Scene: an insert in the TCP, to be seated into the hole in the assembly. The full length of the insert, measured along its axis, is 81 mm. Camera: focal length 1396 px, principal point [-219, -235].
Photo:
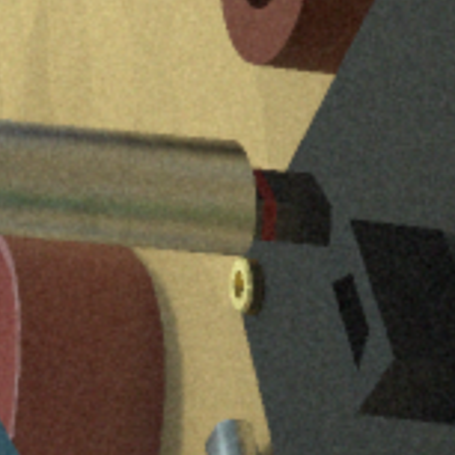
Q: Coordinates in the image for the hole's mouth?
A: [352, 313]
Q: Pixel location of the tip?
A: [319, 205]
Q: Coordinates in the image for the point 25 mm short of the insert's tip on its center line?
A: [29, 178]
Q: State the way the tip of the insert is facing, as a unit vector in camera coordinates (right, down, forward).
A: [1.00, 0.09, 0.01]
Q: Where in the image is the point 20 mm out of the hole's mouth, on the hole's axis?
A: [120, 286]
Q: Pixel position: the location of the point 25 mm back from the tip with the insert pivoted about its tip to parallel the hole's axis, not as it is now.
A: [31, 170]
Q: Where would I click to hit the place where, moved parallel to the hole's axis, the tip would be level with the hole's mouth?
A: [358, 209]
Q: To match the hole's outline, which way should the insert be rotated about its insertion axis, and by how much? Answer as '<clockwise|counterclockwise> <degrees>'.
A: clockwise 18
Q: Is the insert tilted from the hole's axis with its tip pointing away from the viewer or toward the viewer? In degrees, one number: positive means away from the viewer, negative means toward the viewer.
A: -2
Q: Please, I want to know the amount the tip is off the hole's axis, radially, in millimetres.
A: 9 mm
